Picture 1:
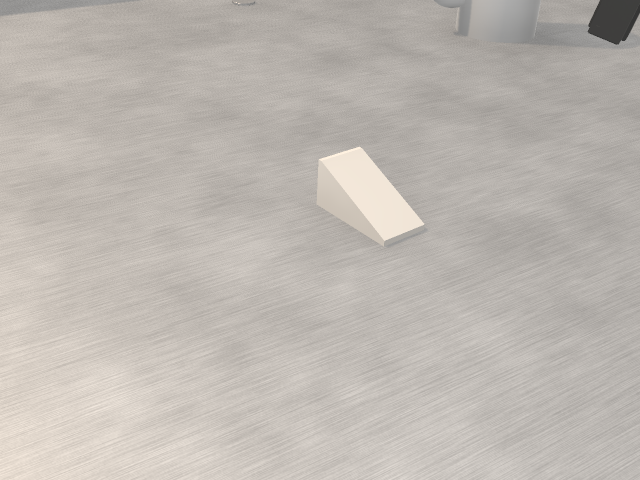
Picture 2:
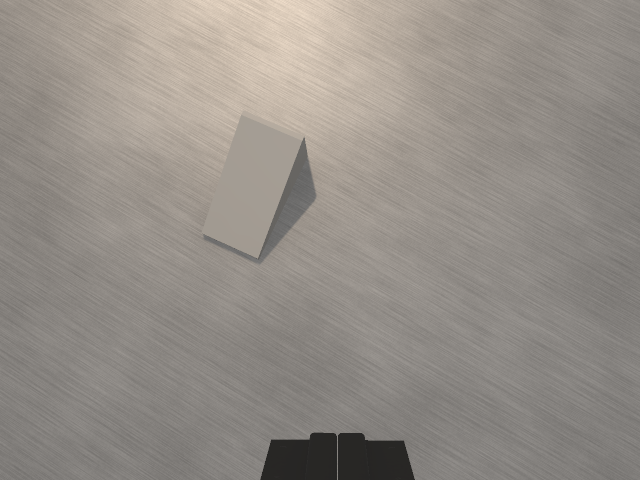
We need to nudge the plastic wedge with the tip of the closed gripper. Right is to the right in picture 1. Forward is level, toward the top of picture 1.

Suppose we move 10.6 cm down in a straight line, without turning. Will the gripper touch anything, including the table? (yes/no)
yes
